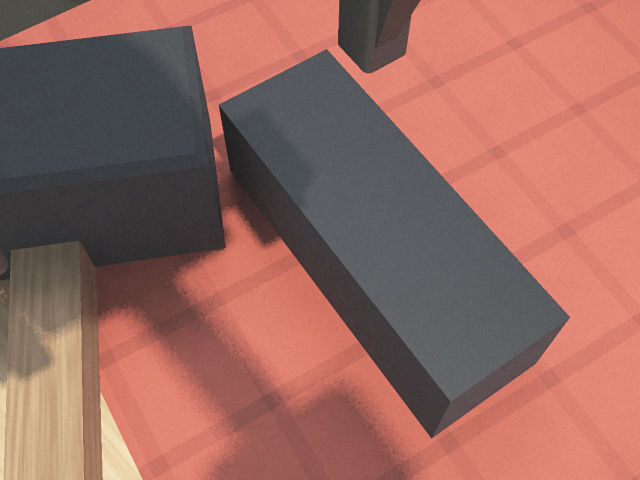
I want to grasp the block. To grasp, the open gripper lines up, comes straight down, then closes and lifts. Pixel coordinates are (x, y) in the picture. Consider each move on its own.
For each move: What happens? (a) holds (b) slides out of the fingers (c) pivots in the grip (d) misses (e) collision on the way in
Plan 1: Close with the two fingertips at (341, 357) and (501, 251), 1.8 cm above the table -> a
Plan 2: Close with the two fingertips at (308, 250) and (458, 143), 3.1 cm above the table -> a
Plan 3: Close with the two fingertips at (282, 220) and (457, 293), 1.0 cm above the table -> e
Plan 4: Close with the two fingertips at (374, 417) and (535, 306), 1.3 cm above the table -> a
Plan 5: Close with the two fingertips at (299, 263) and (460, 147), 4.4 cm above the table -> d
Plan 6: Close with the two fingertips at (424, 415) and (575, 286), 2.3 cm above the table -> a
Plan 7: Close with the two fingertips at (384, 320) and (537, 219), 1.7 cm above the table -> e
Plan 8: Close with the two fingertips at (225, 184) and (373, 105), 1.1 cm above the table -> e
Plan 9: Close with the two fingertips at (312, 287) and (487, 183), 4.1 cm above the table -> d
